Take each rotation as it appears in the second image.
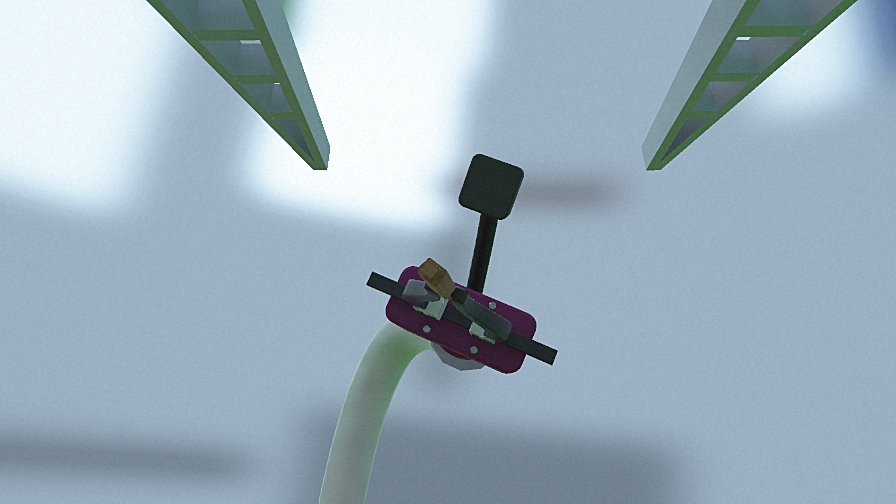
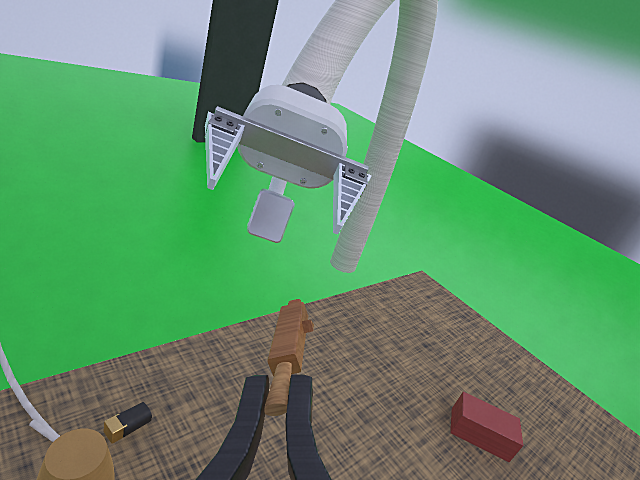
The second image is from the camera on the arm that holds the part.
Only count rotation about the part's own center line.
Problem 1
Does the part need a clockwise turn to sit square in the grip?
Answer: Yes
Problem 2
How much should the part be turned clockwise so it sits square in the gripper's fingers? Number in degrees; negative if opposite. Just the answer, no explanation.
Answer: 15
